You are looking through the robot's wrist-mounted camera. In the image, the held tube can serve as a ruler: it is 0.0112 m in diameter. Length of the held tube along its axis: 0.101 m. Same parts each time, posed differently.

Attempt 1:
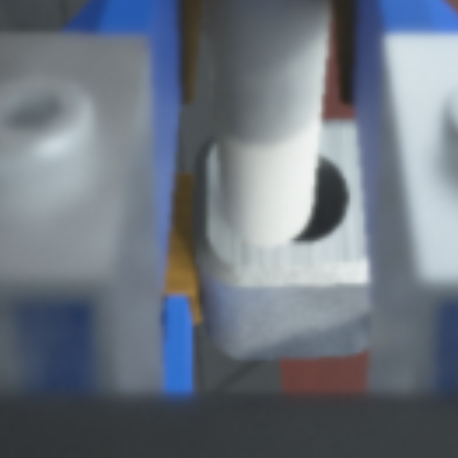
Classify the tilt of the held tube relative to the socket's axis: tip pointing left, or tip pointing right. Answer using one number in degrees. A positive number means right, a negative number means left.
0

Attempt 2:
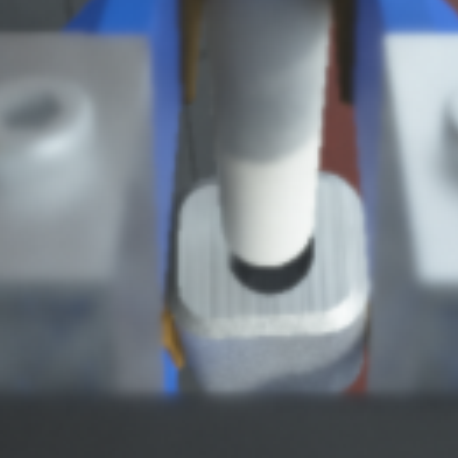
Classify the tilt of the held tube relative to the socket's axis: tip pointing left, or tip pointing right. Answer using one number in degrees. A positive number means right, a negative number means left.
-3

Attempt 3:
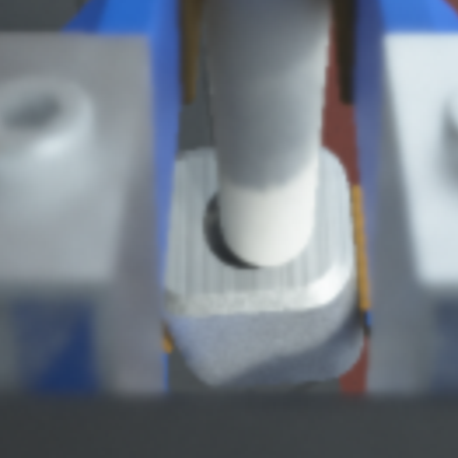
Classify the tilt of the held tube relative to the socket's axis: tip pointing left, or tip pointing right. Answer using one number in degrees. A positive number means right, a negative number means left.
-6

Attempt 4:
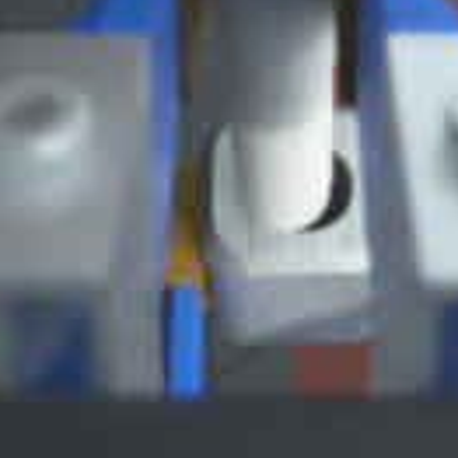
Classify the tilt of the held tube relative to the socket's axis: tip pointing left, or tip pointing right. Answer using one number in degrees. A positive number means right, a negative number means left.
1

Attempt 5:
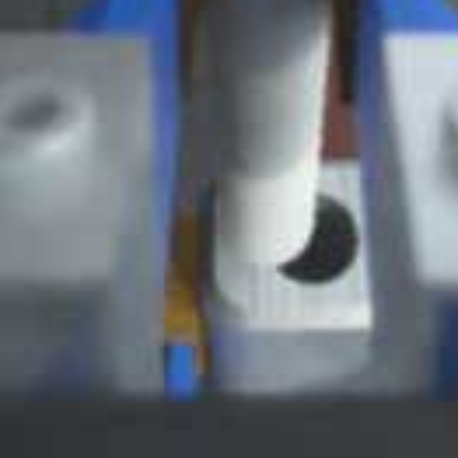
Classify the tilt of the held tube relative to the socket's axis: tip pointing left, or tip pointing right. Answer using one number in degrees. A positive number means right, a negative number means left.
1

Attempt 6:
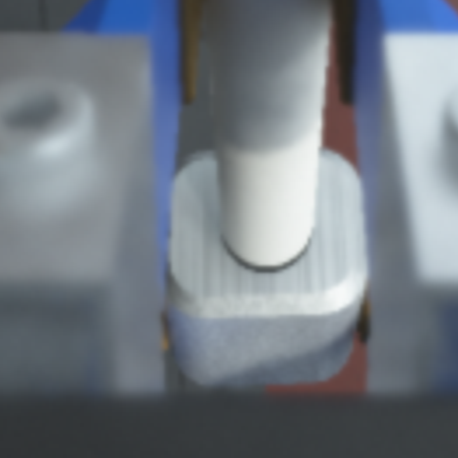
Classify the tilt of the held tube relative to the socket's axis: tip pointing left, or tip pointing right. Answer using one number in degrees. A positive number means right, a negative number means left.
0

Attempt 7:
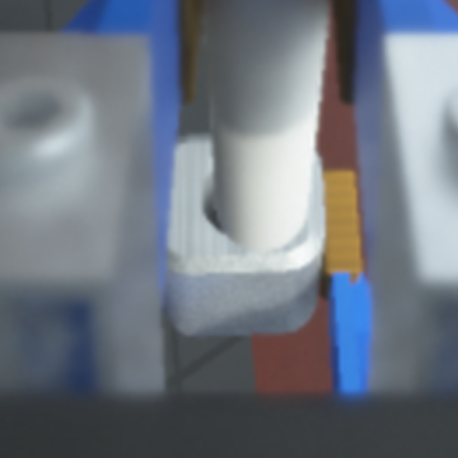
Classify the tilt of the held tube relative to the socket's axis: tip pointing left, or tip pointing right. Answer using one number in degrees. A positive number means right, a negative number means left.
-1

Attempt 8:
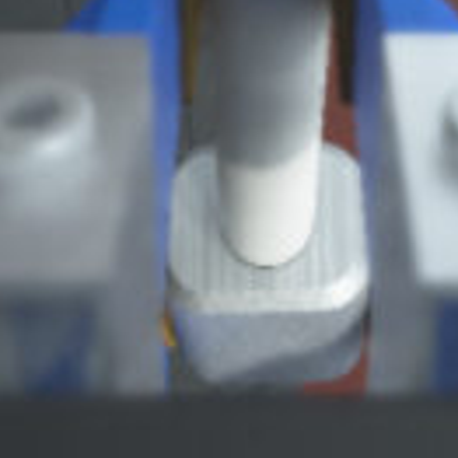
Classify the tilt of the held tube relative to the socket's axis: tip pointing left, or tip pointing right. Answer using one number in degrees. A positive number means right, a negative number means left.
-2
